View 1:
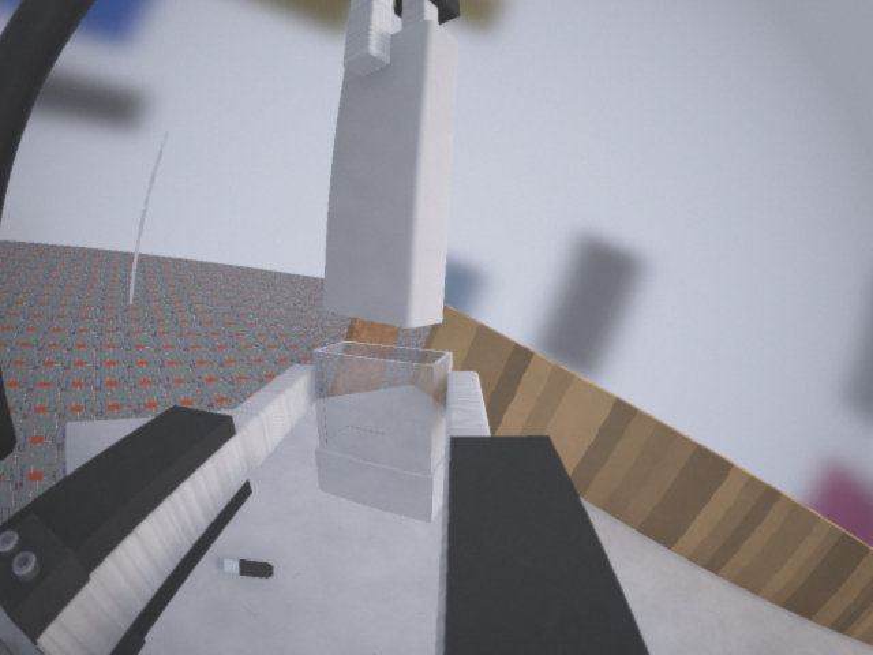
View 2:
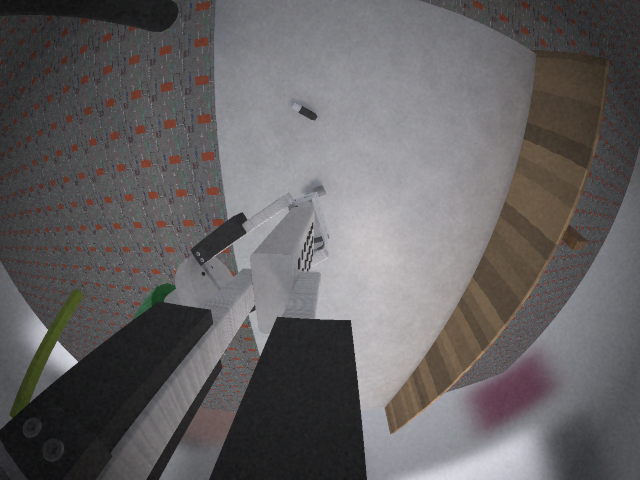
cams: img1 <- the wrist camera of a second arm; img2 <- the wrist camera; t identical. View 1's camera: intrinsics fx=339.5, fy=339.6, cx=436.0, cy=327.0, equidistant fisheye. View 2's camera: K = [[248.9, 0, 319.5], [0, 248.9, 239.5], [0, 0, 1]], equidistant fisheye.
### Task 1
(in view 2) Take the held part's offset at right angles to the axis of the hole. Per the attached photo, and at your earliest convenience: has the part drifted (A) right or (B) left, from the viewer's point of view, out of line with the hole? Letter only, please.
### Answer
B
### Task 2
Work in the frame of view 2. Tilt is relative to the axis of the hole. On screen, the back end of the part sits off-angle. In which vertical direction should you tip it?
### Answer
Up
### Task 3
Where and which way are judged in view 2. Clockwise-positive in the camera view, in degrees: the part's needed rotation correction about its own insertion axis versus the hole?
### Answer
-18°
